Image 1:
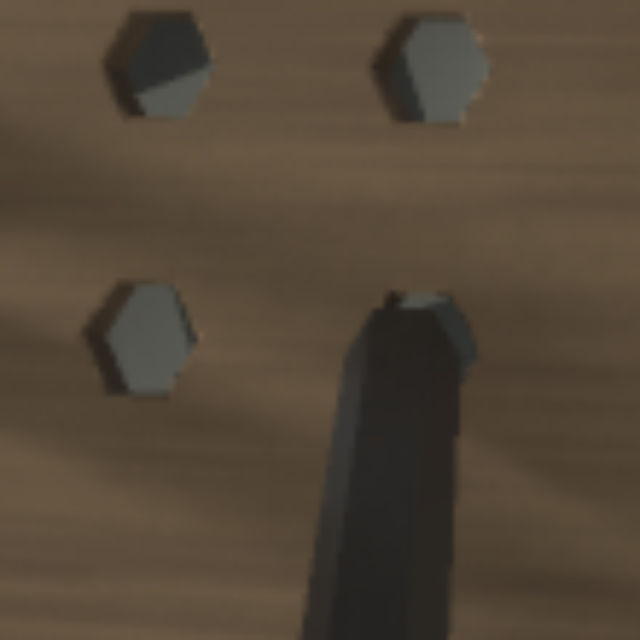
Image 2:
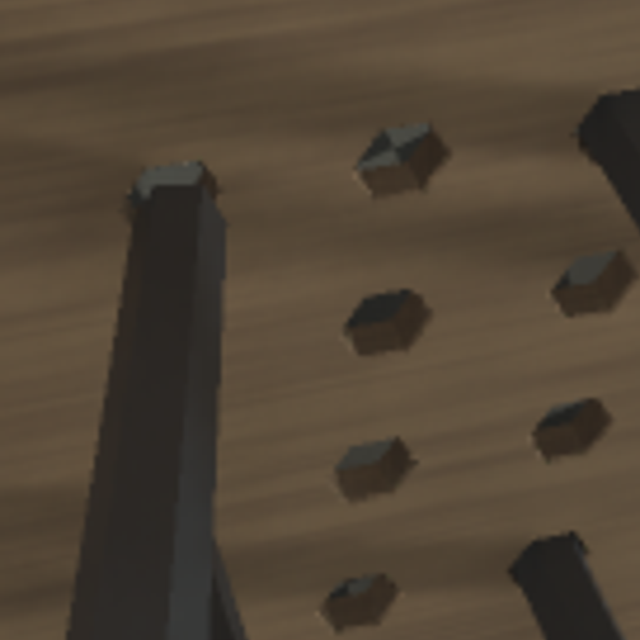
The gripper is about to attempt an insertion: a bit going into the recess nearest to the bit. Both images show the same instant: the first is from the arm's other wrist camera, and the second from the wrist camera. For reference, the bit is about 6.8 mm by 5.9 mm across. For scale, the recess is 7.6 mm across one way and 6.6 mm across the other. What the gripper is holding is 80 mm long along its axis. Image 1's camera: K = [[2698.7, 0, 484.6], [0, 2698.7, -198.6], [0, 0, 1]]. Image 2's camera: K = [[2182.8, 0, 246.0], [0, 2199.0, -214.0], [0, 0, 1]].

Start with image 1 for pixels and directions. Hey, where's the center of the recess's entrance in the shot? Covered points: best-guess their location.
(416, 349)

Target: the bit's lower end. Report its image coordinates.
(403, 354)

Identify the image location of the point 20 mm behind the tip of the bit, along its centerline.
(388, 501)

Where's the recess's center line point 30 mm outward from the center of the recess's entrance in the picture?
(224, 338)

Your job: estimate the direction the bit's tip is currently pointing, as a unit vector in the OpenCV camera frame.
[0.01, -0.17, 0.98]

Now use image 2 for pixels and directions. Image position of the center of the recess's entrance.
(171, 201)

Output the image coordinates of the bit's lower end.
(179, 221)

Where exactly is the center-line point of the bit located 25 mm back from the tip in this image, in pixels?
(164, 374)

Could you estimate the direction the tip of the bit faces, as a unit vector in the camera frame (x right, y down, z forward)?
[0.01, -0.17, 0.98]

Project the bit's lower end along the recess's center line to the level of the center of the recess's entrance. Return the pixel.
(171, 198)

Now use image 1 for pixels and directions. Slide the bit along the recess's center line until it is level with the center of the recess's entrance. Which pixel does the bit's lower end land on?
(416, 354)

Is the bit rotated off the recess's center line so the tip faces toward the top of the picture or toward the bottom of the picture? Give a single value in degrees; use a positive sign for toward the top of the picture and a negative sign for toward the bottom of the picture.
21.5

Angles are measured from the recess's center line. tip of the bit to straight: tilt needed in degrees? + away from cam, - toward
-17.4°
